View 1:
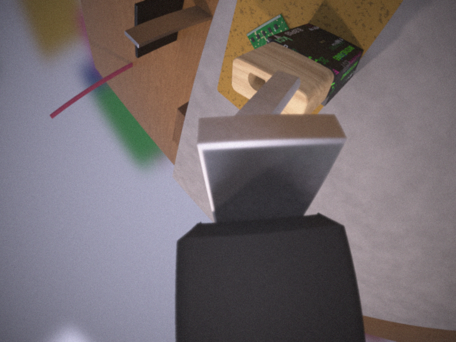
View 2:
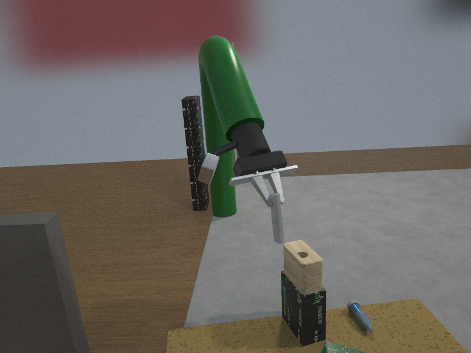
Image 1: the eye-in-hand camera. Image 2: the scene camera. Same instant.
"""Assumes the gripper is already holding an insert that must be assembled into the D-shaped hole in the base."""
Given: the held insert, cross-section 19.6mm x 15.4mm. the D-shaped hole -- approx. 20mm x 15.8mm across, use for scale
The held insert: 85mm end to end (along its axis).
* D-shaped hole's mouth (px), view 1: (256, 81)
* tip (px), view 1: (287, 80)
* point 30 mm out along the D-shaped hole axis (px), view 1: (233, 95)
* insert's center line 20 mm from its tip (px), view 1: (276, 93)
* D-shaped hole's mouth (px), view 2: (302, 254)
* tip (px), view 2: (279, 241)
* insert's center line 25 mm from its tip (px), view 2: (277, 228)
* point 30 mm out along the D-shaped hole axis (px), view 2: (301, 238)
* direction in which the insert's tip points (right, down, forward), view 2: [0.12, 0.98, 0.14]
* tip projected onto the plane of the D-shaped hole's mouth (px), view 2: (279, 248)
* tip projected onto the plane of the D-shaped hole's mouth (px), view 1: (296, 73)
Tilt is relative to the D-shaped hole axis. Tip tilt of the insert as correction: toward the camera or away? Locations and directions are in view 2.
As correction, the tip should be tilted 10° away from the camera.
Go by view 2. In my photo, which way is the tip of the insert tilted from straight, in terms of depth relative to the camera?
Toward the camera
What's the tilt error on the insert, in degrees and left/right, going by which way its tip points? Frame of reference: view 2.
4° right
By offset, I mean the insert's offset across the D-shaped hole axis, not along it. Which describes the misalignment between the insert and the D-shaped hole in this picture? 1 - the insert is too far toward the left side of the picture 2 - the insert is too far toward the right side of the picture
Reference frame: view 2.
1
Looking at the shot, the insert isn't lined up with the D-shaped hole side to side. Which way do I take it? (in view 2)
Right
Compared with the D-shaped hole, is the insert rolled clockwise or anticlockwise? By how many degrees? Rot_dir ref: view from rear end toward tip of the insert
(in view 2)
5° anticlockwise
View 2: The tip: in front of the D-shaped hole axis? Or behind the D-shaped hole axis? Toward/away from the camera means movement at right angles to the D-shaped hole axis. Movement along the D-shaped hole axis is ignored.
behind
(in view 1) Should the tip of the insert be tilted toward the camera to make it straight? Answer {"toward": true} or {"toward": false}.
{"toward": true}
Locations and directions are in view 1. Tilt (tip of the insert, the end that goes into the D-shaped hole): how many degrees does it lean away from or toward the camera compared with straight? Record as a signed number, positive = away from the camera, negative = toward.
6°
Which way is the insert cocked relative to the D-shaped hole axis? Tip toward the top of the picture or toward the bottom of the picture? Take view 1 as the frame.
up
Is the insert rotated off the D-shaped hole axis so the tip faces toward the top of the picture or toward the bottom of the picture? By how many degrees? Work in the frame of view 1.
9° up
